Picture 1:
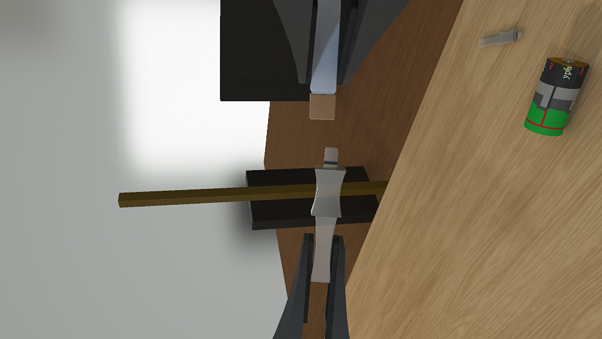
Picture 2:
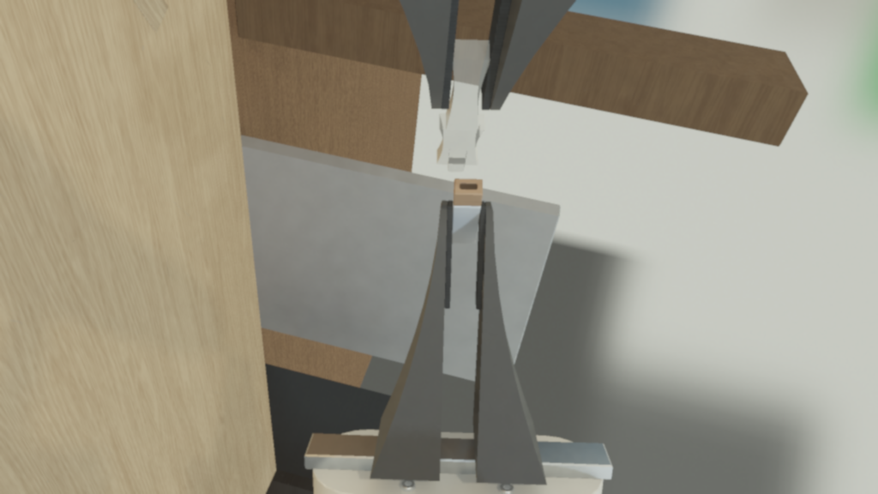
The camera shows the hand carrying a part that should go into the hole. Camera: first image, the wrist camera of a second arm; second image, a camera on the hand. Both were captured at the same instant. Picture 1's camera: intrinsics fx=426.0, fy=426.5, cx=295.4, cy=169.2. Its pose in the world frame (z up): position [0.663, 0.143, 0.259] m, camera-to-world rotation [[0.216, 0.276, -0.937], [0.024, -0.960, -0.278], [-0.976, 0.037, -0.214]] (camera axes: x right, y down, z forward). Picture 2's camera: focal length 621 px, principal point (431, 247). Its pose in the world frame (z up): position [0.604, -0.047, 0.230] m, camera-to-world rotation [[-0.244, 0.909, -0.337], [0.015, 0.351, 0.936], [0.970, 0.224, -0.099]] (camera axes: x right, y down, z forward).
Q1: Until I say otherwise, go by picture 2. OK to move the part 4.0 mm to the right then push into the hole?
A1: No. Tilt the part's back end 2° to the left, pivoting on its tip. Then make that move, and guide it straight in.
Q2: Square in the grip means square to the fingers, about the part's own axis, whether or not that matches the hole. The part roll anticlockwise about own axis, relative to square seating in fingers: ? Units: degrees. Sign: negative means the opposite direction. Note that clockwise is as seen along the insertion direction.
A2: 0
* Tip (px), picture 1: (332, 147)
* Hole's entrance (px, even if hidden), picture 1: (321, 118)
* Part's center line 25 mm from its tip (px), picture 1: (326, 213)
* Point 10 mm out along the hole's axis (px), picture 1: (320, 146)
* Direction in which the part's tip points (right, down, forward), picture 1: [0.07, -0.96, -0.29]
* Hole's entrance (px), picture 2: (468, 186)
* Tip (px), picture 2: (455, 170)
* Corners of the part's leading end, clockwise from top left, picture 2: (449, 168), (462, 168), (462, 172), (449, 171)
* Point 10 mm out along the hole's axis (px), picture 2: (470, 170)
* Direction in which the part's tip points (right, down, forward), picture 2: [-0.03, 0.36, 0.93]
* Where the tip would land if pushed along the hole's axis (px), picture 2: (454, 186)
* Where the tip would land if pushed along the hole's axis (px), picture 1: (333, 118)
